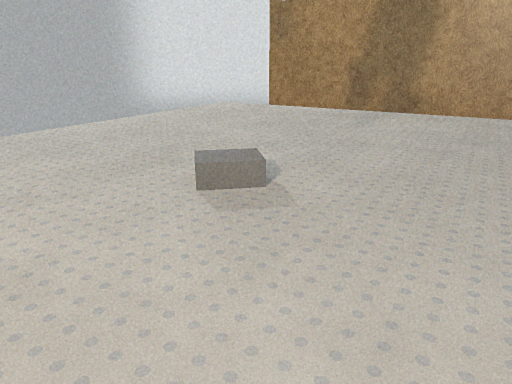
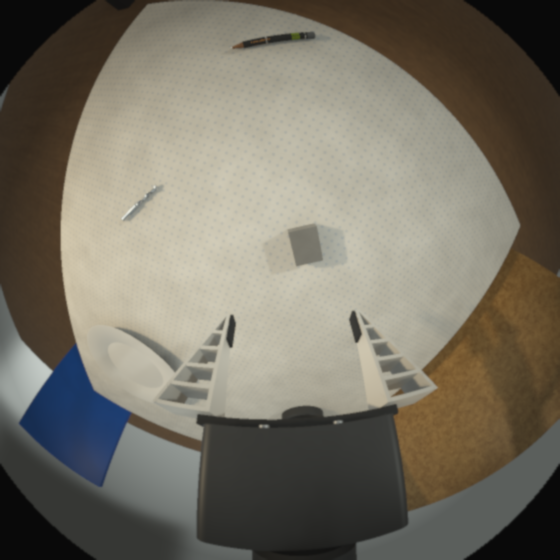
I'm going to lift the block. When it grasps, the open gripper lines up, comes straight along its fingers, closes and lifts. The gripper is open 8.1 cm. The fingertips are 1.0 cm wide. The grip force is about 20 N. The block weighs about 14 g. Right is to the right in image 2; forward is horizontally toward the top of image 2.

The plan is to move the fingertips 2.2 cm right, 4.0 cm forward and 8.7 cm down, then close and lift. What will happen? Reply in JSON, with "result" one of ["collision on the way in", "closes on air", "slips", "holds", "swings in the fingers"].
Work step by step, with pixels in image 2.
Open fingertips: (269, 232) and (349, 231)
Their height above the table: 0.8 cm
Way in: clear.
The fingers overlap it by 0.8 cm from their tips.
Width at the pads: 2.9 cm
Once gripped, the pads press on it head-on.
Weight: about 14 g
Center of mass: (305, 244)
The pads can hold that.
Answer: {"result": "holds"}

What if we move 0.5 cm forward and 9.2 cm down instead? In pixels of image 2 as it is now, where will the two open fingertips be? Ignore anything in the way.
(250, 262) and (325, 260)

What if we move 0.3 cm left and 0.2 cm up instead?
(230, 320) and (346, 316)

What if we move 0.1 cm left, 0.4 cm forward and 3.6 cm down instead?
(241, 288) and (337, 285)

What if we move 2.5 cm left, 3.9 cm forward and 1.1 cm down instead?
(197, 260) and (318, 256)

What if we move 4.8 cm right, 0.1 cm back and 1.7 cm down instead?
(301, 307) and (395, 301)

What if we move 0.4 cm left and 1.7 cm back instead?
(232, 336) and (340, 333)

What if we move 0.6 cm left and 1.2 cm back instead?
(229, 331) and (340, 327)

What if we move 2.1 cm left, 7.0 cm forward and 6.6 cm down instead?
(220, 205) and (313, 201)
